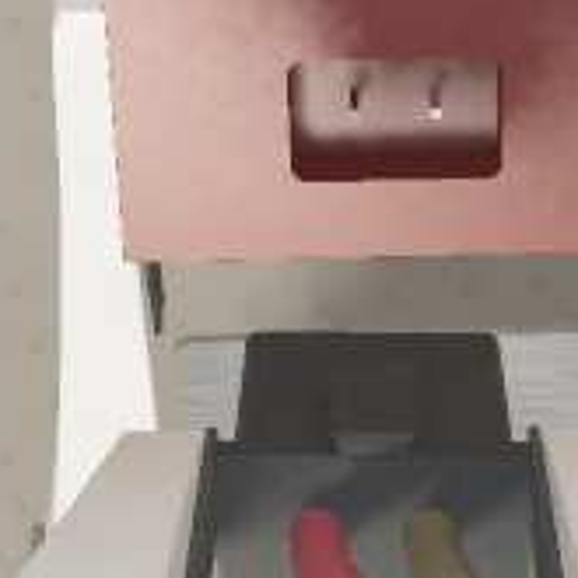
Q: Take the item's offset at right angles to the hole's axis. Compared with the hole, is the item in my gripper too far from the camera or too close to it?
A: It's too far from the camera.

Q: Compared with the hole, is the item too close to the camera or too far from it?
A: Too far

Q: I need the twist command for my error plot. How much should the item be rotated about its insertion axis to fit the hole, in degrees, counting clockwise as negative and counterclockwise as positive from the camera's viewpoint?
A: 2°

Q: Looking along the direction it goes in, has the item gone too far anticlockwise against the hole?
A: No

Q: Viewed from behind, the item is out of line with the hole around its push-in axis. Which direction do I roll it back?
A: Counterclockwise

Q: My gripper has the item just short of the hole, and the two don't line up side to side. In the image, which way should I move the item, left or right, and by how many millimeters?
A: Right, 1.9 mm

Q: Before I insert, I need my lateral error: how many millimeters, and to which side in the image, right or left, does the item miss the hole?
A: 1.9 mm, left

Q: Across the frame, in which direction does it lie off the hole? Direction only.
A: left
